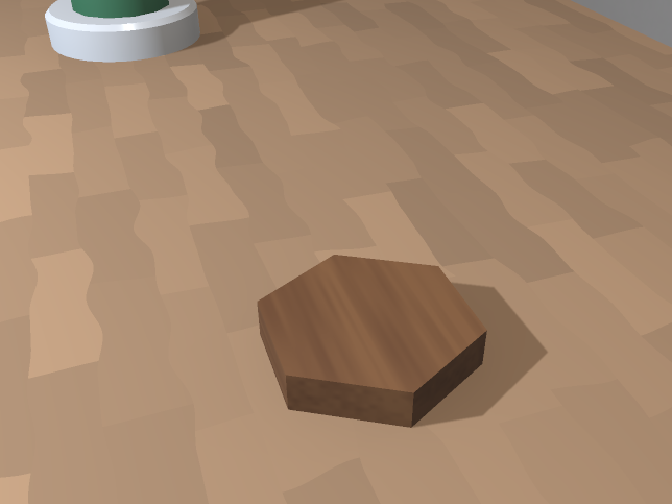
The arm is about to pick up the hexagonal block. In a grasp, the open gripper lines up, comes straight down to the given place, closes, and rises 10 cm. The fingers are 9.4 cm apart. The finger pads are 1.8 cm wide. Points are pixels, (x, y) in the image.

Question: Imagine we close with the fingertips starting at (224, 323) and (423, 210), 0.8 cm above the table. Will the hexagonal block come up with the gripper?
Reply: No
